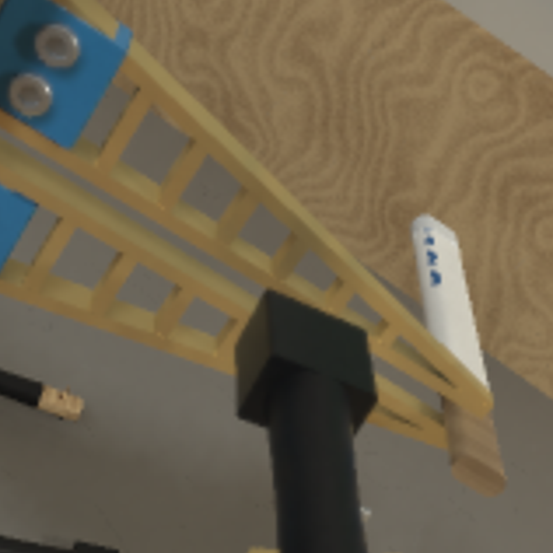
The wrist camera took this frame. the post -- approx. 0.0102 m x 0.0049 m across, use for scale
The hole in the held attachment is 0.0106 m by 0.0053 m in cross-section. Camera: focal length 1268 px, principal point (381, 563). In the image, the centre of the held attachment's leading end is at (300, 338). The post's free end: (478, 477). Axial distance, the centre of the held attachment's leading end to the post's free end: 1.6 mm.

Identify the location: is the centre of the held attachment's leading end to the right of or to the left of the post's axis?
Left
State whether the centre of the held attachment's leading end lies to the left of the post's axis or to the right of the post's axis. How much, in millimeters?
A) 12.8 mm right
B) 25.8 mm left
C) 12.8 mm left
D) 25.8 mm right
B
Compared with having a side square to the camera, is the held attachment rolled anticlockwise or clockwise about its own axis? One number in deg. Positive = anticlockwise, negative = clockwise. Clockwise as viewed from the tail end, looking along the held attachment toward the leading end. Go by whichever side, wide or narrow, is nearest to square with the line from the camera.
-32
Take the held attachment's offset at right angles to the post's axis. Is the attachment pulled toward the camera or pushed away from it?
pulled
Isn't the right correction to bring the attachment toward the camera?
No
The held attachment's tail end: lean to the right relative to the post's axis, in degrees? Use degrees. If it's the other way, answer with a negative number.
3
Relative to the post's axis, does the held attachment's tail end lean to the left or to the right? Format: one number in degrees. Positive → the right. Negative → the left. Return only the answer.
3
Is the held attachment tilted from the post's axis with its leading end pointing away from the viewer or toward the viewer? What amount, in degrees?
Toward, 5°
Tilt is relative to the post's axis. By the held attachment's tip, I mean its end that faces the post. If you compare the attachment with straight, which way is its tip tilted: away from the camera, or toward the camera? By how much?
Toward the camera, 5 degrees
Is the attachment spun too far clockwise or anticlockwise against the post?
anticlockwise
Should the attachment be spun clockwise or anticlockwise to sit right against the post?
clockwise
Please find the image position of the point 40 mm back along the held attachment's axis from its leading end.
(318, 509)
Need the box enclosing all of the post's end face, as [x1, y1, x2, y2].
[451, 457, 506, 496]
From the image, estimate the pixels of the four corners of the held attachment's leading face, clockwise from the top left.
(266, 285), (368, 329), (332, 388), (232, 348)
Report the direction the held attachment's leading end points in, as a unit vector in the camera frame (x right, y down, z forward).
[-0.10, -0.67, 0.73]
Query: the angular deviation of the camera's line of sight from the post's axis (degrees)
34°
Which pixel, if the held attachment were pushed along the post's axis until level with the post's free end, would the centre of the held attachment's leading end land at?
(300, 333)
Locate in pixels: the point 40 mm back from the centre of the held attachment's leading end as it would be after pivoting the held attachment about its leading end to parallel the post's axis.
(298, 488)
